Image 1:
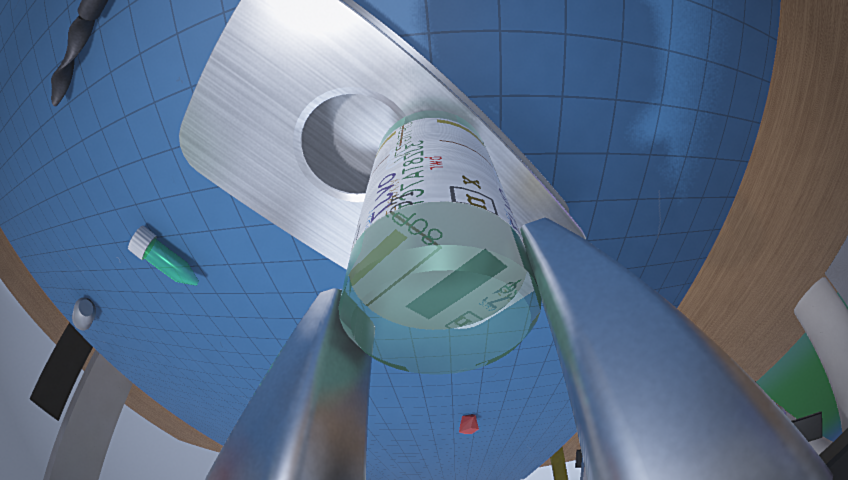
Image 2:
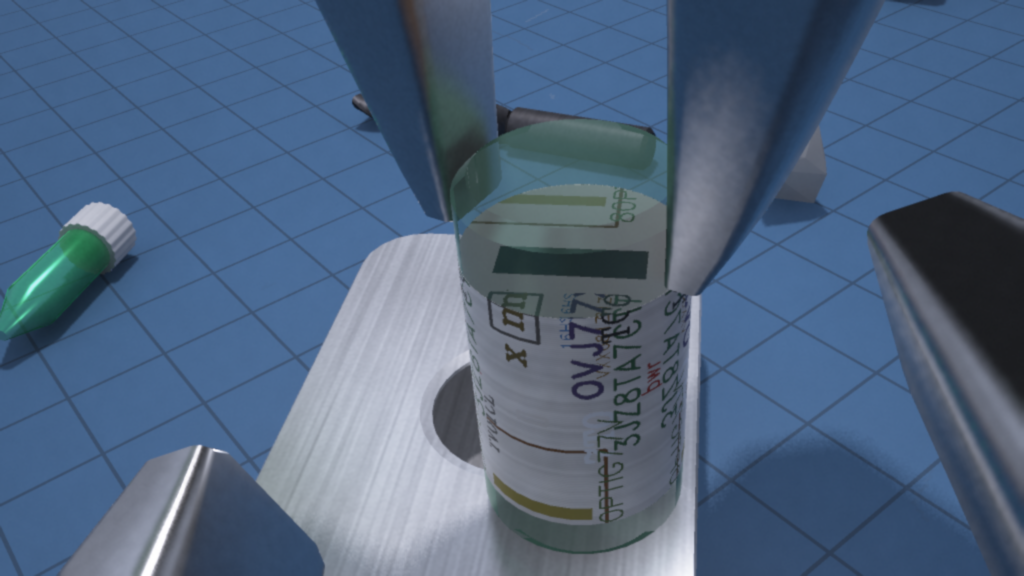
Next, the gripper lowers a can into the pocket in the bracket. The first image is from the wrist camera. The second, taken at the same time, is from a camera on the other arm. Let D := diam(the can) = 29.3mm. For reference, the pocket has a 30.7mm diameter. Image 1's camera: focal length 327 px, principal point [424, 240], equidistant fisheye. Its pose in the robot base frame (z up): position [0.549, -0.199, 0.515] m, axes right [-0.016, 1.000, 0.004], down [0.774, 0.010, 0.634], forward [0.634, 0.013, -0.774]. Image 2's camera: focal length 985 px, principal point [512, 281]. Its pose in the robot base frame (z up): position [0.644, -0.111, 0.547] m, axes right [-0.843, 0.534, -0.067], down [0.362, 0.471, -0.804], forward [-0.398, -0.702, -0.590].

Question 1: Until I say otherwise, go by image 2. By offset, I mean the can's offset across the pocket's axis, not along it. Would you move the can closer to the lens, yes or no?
No

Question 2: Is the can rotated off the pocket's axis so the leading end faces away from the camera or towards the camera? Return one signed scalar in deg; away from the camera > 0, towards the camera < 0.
0
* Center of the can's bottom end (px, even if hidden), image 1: [431, 159]
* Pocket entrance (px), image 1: [352, 148]
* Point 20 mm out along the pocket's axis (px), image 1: [336, 184]
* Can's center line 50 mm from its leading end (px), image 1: [440, 308]
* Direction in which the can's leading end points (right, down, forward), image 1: [-0.01, -0.64, 0.77]
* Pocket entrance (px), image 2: [522, 402]
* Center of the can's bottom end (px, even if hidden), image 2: [583, 483]
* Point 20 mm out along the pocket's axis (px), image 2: [514, 308]
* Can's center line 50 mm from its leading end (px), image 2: [572, 201]
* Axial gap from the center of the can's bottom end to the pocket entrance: 1.3 mm
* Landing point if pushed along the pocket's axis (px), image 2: [583, 489]
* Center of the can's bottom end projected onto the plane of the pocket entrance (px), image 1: [431, 157]

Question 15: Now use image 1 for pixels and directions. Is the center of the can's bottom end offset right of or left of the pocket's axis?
Right

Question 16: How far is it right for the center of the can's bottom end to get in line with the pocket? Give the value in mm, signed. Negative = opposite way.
-21.7
